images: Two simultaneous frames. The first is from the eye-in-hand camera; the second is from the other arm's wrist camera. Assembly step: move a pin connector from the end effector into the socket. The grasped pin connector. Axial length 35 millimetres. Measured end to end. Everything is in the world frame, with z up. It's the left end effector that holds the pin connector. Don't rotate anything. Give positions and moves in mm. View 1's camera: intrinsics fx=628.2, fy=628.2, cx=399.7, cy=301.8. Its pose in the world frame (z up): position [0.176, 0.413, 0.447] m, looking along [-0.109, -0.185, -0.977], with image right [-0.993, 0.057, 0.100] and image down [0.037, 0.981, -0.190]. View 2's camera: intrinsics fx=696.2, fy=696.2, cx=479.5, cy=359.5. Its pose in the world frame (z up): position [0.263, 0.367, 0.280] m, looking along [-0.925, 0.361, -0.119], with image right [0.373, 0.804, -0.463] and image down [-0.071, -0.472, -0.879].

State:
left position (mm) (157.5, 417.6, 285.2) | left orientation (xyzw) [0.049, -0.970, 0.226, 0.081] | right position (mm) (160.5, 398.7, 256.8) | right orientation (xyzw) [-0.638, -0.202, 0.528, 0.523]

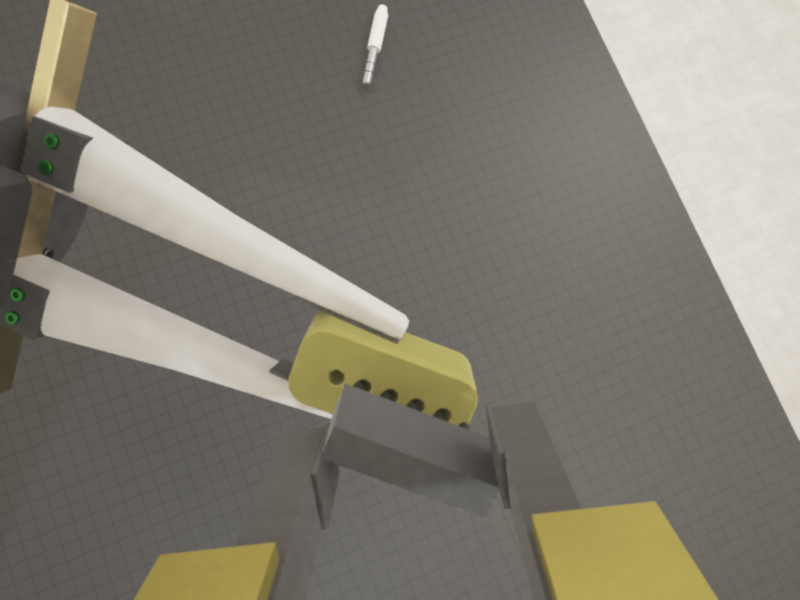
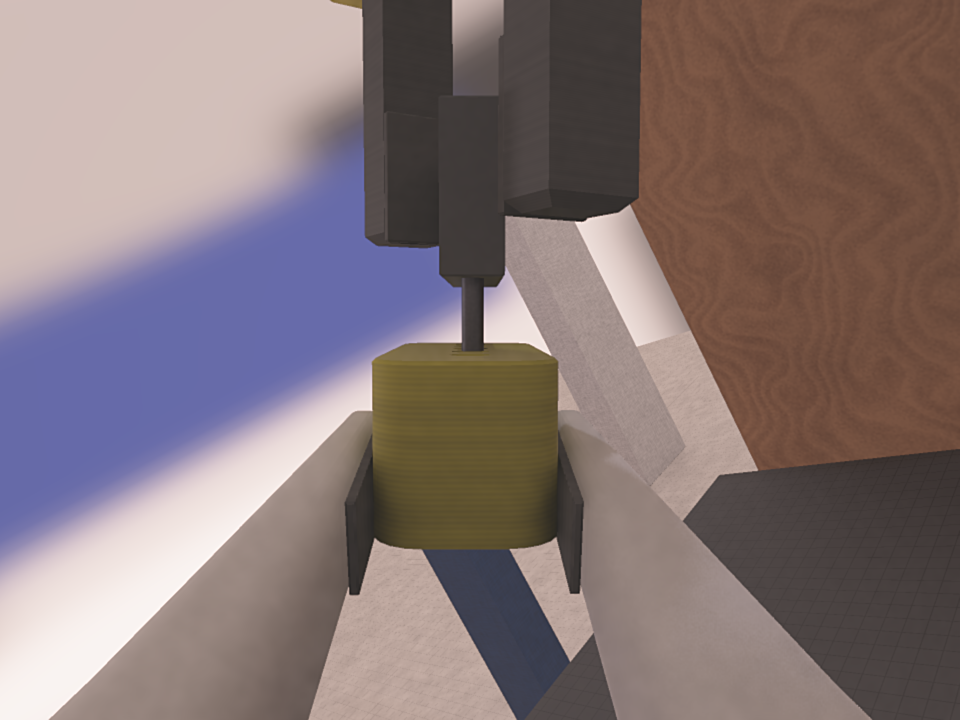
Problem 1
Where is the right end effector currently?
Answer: (160.5, 398.7, 256.8)
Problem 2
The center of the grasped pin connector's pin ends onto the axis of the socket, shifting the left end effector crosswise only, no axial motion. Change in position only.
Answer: (6.0, -3.0, 0.6)
